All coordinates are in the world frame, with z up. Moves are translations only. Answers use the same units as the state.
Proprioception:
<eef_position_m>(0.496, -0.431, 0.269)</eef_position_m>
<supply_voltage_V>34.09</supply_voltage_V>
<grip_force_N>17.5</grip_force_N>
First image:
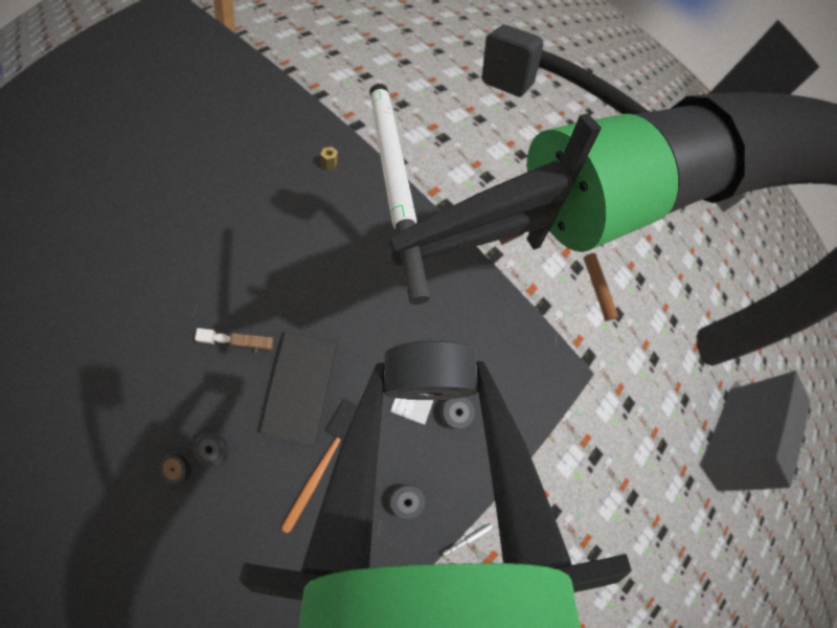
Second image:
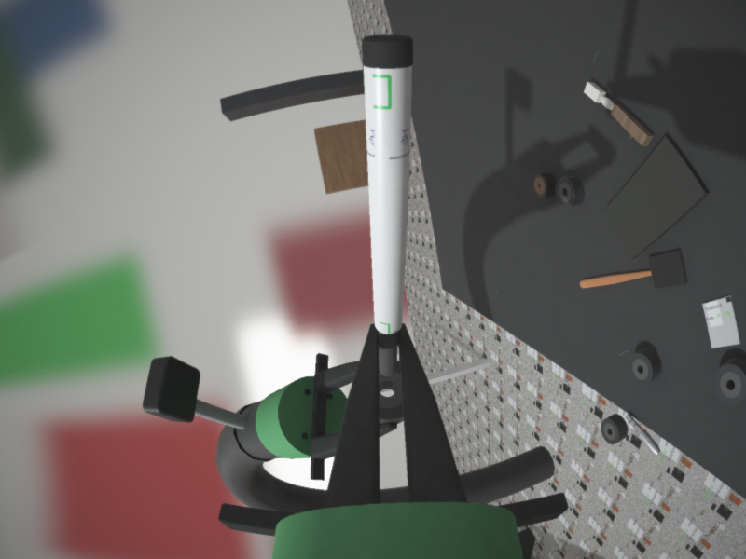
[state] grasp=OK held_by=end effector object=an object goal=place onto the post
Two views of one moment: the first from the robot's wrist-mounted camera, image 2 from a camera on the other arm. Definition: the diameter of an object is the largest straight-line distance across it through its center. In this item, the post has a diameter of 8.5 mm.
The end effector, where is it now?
(0.496, -0.431, 0.269)
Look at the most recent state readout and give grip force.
17.5 N
